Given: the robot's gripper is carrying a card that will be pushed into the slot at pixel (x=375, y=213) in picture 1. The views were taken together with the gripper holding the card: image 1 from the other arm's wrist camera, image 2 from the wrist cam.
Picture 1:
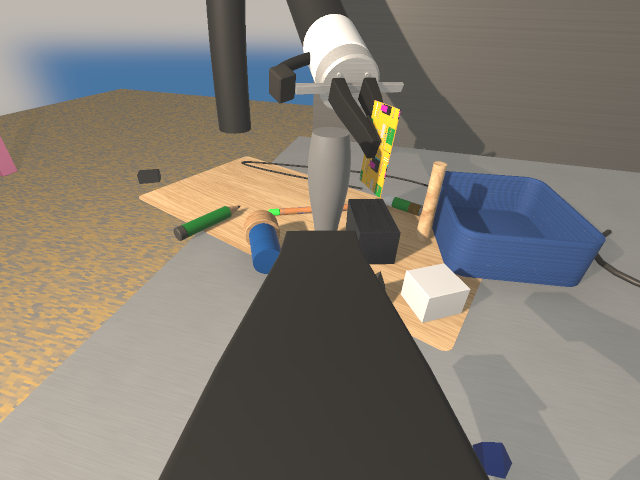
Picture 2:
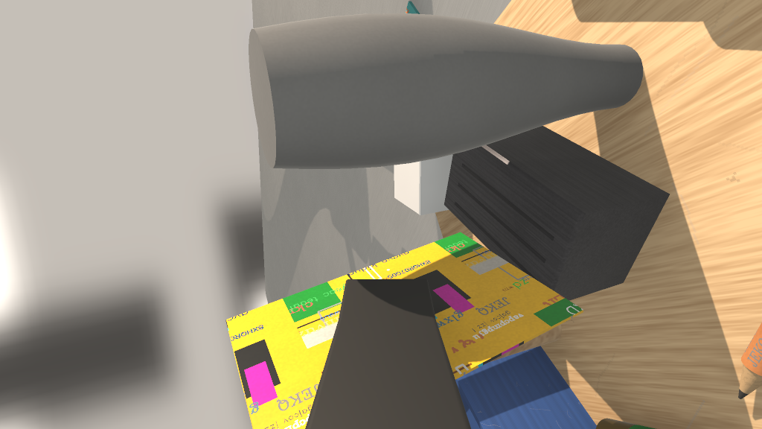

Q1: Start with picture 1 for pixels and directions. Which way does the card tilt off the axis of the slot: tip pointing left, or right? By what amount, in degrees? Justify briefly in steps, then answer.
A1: Tip at (369, 188)
50 mm back along its center line: (378, 142)
If it were straight, that would be at (374, 142)
The difference has a component of 3.9 px right
At about 1.01 px/mm, that's 3.9 / 1.01 = 3.9 mm
Its back end leans asin(3.9 / 50) = 4° that way, so its tip points left
Final answer: left, 4°
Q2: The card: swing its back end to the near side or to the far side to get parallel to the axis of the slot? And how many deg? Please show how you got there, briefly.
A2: If it were straight, the card would be seen about 65° from end-on
It's seen about 71° from end-on
Its back end leans 71 - 65 = 6° to the far side, so its tip points to the near side
Final answer: near side, 6°
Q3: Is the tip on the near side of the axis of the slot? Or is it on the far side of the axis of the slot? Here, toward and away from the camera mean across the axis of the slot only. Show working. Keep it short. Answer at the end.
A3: Picture 1: tip at (369, 188), slot at (375, 213)
Picture 2: tip at (512, 265), slot at (496, 217)
Let g be the gap along the axis, d the offset away from picture 1's camera, and s the offset to the right in picture 1
s ≈ -10.3 mm
In picture 1 it looks 25.6 mm out along the axis: 0.88 g + 0.48 d + 0.01 s = 25.6
In picture 2 it looks 15.8 mm across the axis (down is positive): 0.83 d + 0.55 s = 15.8
Solving: g = 15.1 mm, d = 25.9 mm
Final answer: far side
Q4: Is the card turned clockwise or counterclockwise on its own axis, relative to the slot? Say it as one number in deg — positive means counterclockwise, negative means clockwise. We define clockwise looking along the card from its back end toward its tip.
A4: +11
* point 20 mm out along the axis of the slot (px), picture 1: (378, 195)
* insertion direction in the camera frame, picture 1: [-0.03, 0.84, 0.55]
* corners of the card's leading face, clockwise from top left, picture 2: (463, 233), (579, 306), (579, 309), (463, 235)
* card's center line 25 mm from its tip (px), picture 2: (447, 293)
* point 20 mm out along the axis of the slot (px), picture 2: (452, 227)
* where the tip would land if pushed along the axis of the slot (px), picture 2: (548, 255)
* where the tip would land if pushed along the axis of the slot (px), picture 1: (367, 200)
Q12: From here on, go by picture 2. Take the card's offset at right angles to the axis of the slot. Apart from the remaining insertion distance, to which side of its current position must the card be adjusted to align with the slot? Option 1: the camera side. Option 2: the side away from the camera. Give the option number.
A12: 2
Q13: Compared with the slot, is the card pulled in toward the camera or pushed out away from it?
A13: Pulled in
